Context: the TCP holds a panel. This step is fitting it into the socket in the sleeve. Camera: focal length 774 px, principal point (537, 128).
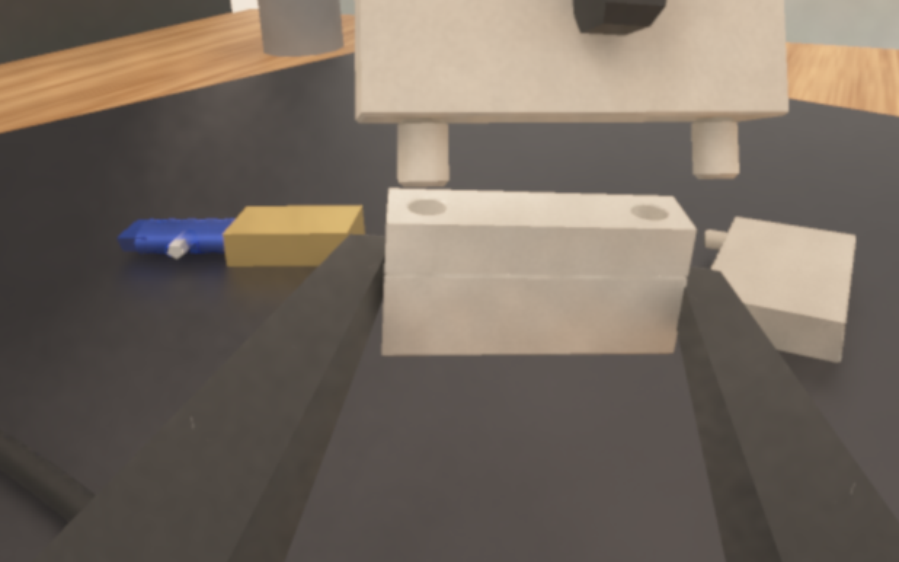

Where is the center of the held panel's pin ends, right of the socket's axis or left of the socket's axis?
right

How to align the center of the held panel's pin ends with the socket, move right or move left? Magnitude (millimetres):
4.6 mm left

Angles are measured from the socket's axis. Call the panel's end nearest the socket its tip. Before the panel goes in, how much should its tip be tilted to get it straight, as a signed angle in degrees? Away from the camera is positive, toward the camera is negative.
+23°

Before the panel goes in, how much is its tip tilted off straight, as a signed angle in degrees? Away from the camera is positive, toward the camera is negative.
-23°

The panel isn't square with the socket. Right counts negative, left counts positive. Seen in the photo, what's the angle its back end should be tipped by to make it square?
-8°

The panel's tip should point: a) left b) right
a

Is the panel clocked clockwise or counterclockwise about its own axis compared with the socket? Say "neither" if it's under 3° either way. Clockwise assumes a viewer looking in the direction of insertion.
counterclockwise

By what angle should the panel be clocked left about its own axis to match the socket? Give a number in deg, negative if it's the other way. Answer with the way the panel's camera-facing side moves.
7

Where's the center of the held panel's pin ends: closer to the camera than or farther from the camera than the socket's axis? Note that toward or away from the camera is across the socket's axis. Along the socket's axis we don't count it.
closer

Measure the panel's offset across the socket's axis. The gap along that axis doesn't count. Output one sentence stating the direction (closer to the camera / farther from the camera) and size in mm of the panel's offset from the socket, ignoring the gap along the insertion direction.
The panel is 29.1 mm closer to the camera.

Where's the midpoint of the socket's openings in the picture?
(541, 208)

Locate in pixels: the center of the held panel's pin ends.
(578, 182)

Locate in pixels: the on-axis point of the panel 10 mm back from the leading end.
(575, 97)

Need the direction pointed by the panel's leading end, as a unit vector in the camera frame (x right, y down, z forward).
[0.02, 1.00, -0.06]

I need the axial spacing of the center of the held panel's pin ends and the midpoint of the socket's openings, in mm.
17.8

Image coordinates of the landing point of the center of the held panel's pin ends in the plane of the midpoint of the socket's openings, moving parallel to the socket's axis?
(561, 312)
